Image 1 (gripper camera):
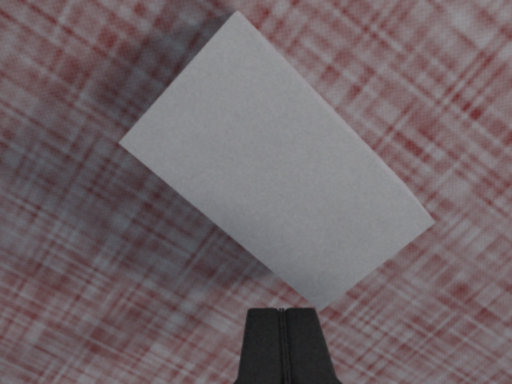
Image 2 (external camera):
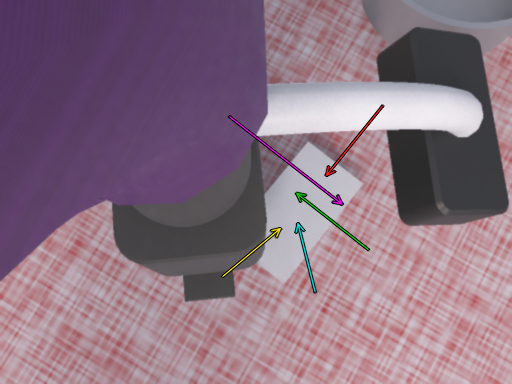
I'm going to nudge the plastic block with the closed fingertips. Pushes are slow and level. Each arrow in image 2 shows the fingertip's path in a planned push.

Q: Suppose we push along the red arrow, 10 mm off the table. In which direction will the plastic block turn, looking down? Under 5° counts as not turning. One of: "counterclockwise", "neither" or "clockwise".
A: neither

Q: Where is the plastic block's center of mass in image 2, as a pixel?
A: (295, 213)
